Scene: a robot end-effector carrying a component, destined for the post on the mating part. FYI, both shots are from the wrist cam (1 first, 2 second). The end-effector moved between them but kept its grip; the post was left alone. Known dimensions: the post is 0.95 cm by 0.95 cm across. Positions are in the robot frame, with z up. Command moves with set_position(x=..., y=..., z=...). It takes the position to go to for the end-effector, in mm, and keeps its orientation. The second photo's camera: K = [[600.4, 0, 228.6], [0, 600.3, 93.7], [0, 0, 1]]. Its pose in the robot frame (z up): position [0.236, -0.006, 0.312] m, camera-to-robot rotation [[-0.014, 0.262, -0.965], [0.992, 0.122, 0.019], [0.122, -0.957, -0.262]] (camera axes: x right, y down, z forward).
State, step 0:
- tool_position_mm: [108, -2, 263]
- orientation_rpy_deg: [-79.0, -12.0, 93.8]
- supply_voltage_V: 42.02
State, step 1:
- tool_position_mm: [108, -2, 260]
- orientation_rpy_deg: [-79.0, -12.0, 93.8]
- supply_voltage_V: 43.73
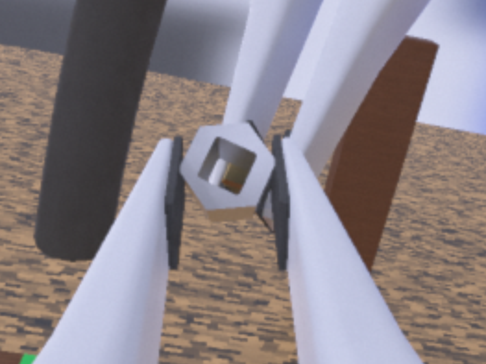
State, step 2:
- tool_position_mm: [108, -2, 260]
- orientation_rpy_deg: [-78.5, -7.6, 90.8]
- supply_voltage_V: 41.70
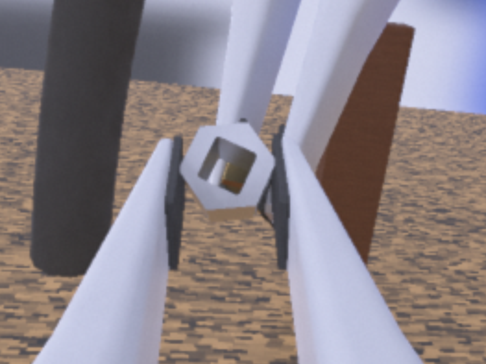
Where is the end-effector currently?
[108, -2, 260]

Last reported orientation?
[-78.5, -7.6, 90.8]
